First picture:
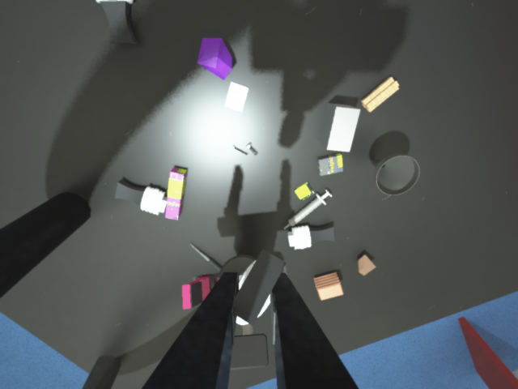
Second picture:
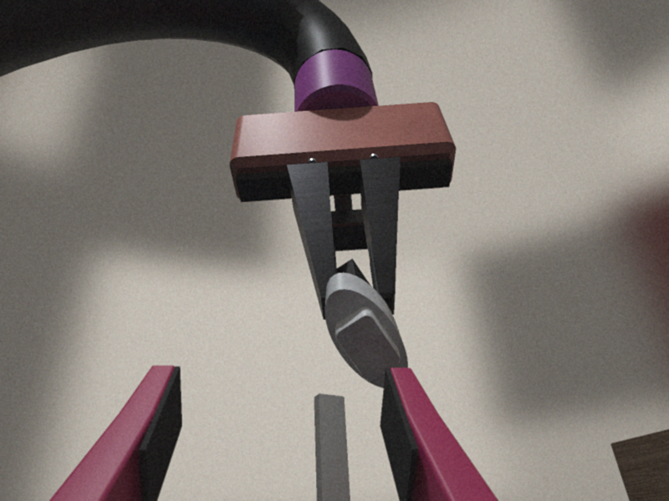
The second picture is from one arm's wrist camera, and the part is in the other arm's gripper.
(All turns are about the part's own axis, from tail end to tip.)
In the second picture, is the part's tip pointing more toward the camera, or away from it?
Toward

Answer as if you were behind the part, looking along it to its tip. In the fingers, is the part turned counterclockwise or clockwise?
Clockwise
